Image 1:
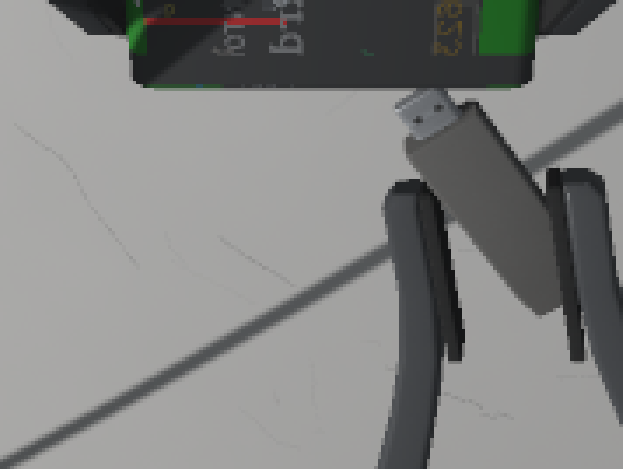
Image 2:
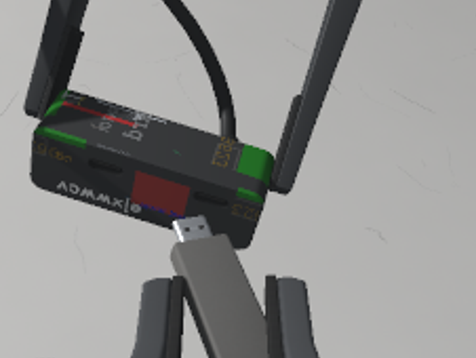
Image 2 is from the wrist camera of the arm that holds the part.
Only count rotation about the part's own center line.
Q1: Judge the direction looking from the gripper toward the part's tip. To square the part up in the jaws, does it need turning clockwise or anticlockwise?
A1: Anticlockwise
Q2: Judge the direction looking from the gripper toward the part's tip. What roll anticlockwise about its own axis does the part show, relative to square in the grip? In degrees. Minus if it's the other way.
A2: -14
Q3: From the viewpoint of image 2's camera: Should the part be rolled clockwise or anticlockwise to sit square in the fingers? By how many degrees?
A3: 14° anticlockwise
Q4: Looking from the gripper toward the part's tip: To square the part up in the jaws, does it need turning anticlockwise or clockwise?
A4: Anticlockwise
